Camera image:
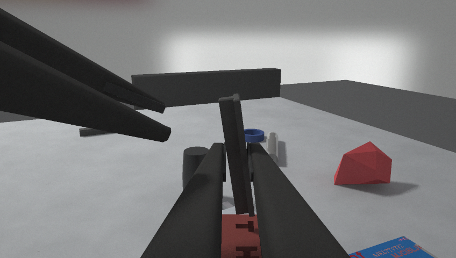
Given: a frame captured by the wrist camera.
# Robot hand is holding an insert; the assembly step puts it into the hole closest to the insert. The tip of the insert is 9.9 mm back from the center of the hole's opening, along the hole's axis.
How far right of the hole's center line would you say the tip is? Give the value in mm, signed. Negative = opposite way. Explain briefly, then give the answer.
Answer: Tip at (245, 212), hole at (244, 226)
Gap along the axis ≈ 9.9 mm
Pushed straight in, it lands at (244, 226)
Its miss has a component of 0.0 px left
Scale that way ≈ 1.62 px/mm
Offset = 0.0 / 1.62 = 0.0 mm
So: 0.0
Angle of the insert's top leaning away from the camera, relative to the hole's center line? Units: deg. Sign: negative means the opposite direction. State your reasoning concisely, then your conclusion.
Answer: Tip at (245, 212)
50 mm back along its center line: (234, 138)
If it were straight, that would be at (246, 133)
The difference has a component of 3.7 px toward the camera
At about 0.56 px/mm, that's 3.7 / 0.56 = 6.6 mm
Its top leans asin(6.6 / 50) = 8° that way, so its tip points away from the camera
So: -8
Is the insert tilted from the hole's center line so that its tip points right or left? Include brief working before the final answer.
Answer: Tip at (245, 212)
50 mm back along its center line: (234, 138)
If it were straight, that would be at (246, 133)
The difference has a component of 11.5 px left
At about 1.81 px/mm, that's 11.5 / 1.81 = 6.4 mm
Its top leans asin(6.4 / 50) = 7° that way, so its tip points right
So: Right
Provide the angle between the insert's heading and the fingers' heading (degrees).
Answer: 89 deg
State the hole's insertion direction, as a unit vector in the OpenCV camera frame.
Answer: [0.00, 0.96, 0.29]
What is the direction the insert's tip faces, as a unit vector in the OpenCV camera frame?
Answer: [0.13, 0.91, 0.40]
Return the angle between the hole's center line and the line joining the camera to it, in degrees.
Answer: 56 deg
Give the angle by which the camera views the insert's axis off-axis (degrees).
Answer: 51 deg
